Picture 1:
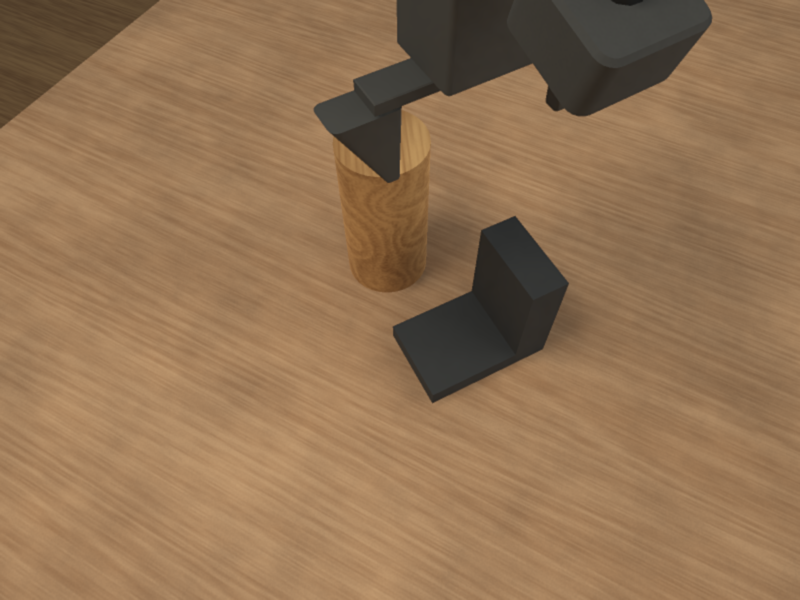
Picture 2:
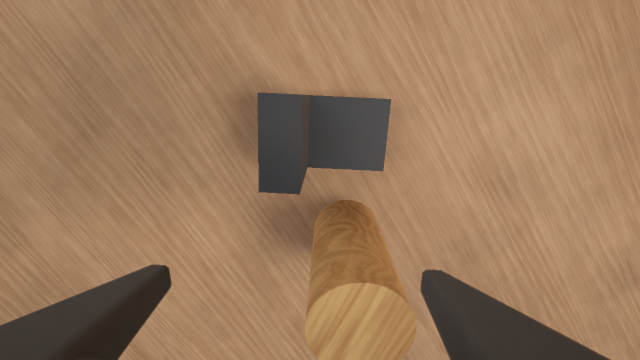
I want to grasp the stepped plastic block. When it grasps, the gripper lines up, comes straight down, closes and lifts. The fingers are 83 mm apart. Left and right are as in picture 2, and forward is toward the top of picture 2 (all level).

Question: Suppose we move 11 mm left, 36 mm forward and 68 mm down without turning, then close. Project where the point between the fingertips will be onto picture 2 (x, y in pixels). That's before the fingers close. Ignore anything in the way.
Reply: (285, 139)

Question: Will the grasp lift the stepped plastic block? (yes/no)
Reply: yes

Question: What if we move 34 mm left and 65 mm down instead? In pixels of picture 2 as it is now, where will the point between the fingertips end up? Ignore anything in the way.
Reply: (245, 206)
